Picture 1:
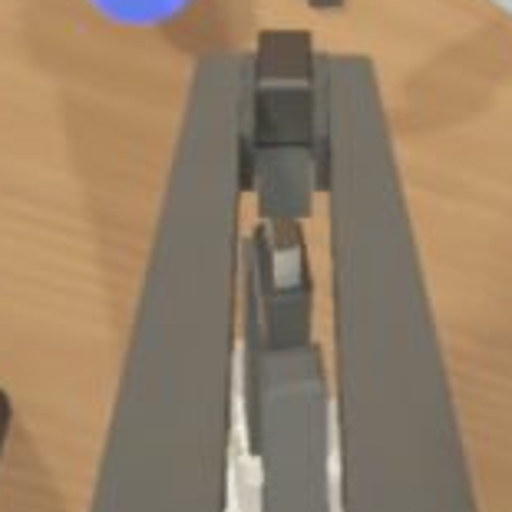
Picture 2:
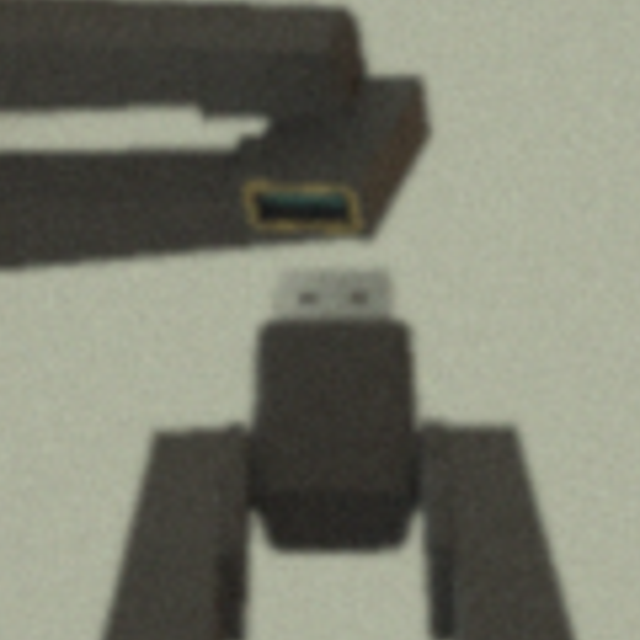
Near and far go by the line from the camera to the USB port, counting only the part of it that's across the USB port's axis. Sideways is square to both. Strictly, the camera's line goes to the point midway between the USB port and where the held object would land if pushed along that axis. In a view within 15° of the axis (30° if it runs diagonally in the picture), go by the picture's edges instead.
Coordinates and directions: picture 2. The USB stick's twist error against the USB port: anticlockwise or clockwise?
The twist error is clockwise.
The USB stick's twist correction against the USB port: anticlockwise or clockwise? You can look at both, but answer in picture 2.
The twist correction is anticlockwise.
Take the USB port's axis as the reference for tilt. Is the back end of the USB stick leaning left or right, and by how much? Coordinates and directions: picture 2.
Right, 16°
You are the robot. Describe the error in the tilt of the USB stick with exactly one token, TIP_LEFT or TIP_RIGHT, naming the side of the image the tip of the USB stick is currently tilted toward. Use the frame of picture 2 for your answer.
TIP_LEFT
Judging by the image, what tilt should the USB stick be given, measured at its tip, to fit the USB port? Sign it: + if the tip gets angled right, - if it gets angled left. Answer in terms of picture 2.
16°
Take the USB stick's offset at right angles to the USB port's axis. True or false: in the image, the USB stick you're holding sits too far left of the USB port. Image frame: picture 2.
False
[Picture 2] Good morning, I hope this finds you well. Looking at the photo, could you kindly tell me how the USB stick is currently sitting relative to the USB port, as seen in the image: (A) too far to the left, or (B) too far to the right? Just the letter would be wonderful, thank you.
B
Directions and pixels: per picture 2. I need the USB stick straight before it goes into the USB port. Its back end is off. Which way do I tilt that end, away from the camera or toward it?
Away from the camera.
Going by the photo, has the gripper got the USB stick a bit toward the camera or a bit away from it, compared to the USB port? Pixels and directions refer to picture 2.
A bit toward the camera, 4.5 mm.
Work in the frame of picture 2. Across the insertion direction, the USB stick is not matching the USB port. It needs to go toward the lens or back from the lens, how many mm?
Back from the lens, 4.5 mm.
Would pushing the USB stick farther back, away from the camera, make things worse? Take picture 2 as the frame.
No
